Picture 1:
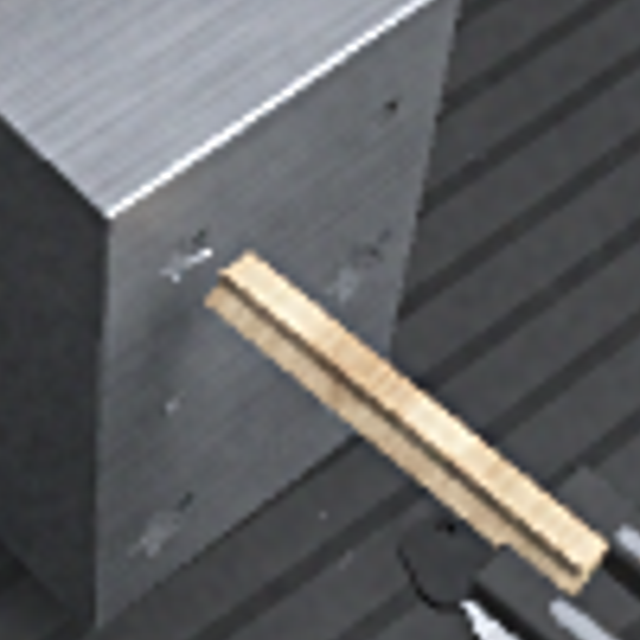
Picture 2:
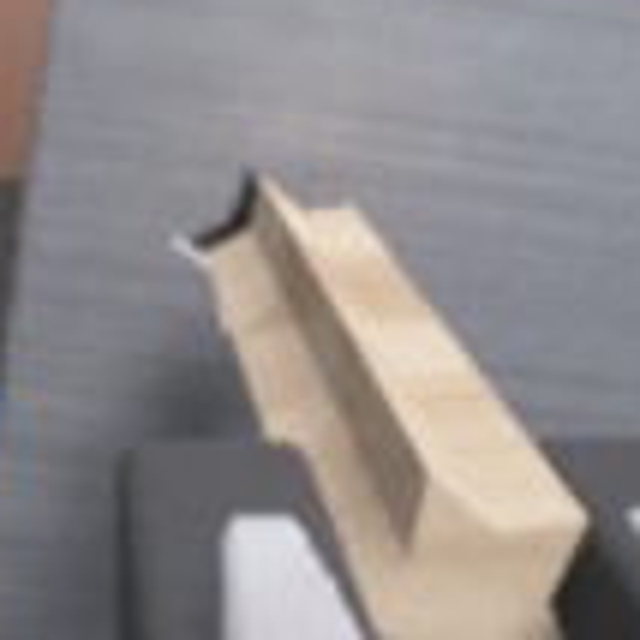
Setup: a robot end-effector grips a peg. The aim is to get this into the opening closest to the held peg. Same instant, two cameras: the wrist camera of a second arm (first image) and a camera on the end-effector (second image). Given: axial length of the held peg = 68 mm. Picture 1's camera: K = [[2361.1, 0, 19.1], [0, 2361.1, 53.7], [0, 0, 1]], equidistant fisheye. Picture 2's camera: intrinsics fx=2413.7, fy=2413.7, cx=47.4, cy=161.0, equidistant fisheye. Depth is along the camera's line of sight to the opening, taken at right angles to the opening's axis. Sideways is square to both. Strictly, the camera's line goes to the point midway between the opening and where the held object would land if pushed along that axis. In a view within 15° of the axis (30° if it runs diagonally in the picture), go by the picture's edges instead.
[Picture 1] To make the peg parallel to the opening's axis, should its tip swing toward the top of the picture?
Yes

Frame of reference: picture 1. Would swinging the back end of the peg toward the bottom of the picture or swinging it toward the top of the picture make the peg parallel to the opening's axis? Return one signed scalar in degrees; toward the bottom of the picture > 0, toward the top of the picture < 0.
2.8
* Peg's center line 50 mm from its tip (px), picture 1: [488, 493]
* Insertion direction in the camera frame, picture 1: [-0.64, -0.58, 0.51]
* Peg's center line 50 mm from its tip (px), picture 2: [399, 469]
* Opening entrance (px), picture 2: [261, 252]
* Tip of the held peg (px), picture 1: [229, 279]
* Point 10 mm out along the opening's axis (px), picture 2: [266, 277]
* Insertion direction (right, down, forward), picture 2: [0.06, -0.12, 0.99]
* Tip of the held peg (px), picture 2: [285, 254]
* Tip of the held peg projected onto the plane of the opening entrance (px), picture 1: [193, 246]
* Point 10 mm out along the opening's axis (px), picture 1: [233, 297]
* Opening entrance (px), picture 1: [187, 255]

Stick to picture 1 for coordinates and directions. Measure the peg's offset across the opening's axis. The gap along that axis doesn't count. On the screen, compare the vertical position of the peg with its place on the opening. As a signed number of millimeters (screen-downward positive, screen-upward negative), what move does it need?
+1.6 mm
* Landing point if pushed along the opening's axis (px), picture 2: [281, 235]

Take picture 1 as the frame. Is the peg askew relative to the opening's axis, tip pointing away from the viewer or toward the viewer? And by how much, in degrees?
Toward, 2.7°
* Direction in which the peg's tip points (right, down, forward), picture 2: [0.00, -0.14, 0.99]

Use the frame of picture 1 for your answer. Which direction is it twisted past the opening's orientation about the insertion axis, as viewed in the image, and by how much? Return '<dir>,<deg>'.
counterclockwise,7.5

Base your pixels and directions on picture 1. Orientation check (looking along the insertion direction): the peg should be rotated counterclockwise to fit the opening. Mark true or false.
False

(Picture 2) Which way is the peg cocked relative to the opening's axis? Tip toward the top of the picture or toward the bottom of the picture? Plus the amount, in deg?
Up, 1.5°

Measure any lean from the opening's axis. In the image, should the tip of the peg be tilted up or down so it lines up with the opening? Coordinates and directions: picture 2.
down
